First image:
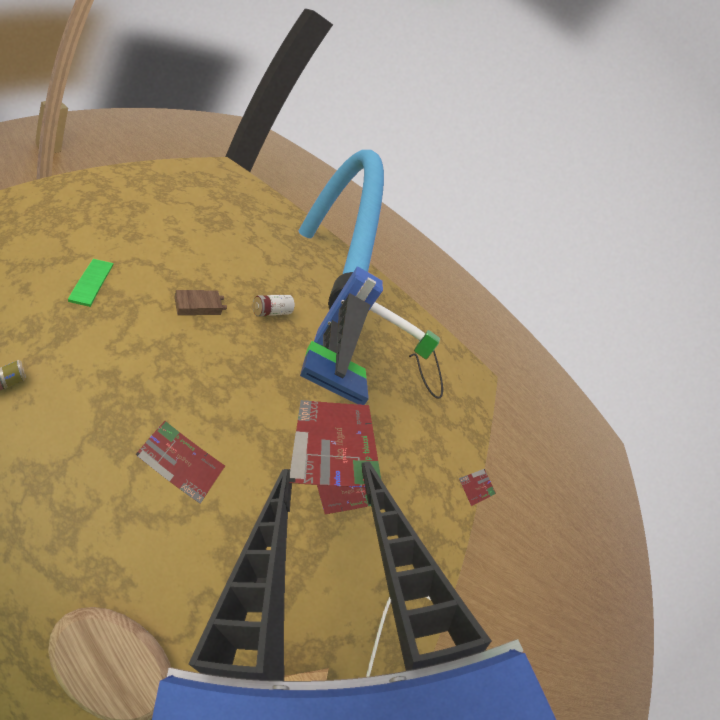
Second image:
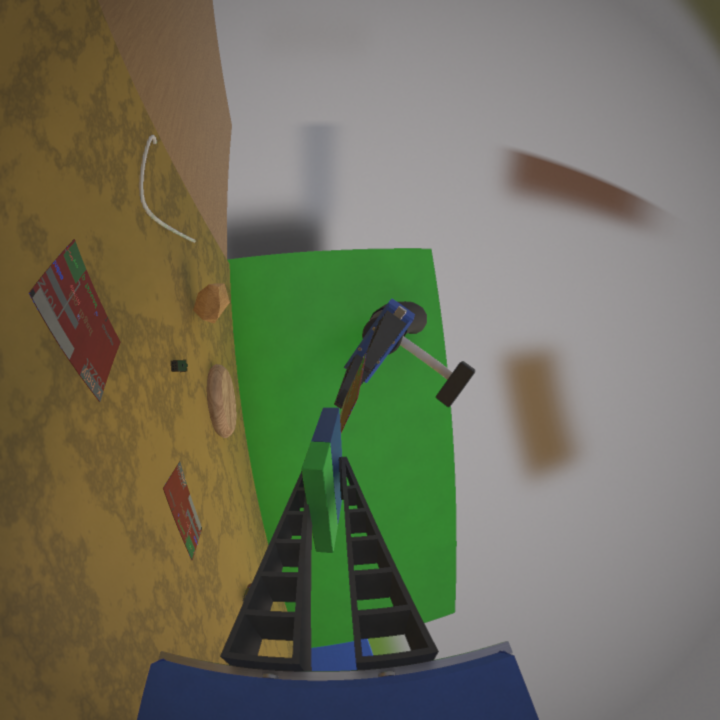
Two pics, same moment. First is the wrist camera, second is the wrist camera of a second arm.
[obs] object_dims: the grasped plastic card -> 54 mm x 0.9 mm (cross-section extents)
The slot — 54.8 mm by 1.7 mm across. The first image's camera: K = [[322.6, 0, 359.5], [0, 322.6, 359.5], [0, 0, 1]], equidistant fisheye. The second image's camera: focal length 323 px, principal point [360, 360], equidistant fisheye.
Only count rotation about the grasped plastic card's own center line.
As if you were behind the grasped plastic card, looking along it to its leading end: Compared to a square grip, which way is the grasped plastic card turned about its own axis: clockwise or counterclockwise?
Clockwise
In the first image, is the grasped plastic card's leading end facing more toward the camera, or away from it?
Away
